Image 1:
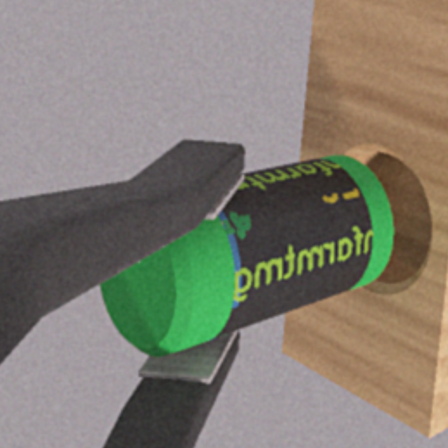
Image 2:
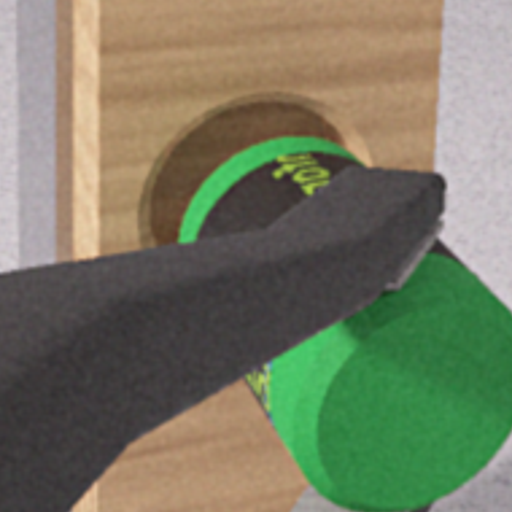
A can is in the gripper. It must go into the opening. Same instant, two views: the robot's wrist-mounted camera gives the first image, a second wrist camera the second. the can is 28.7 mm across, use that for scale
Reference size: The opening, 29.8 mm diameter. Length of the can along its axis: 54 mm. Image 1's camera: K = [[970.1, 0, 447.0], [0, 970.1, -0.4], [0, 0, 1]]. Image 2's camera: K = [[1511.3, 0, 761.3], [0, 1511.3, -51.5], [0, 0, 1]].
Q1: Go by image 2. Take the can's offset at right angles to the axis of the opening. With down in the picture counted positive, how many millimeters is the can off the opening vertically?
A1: 1.3 mm

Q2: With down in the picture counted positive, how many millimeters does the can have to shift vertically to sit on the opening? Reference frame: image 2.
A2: -1.3 mm

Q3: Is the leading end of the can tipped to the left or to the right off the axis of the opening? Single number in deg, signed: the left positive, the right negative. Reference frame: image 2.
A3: 0

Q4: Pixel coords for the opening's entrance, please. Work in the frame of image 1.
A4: (375, 219)

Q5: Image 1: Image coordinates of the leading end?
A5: (351, 218)

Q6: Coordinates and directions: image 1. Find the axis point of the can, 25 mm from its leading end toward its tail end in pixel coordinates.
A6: (262, 243)

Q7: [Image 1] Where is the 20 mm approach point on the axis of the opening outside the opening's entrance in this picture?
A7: (309, 237)

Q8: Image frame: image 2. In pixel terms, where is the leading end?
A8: (280, 228)

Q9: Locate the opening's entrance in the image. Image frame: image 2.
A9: (260, 203)

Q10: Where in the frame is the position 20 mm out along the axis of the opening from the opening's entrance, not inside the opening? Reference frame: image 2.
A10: (303, 258)

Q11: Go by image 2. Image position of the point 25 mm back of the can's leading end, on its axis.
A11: (339, 301)

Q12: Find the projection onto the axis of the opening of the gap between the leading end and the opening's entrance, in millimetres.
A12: 6.8

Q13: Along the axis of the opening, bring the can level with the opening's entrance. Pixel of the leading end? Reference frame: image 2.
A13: (266, 209)

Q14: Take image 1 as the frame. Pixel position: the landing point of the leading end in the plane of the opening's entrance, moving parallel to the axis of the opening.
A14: (373, 212)
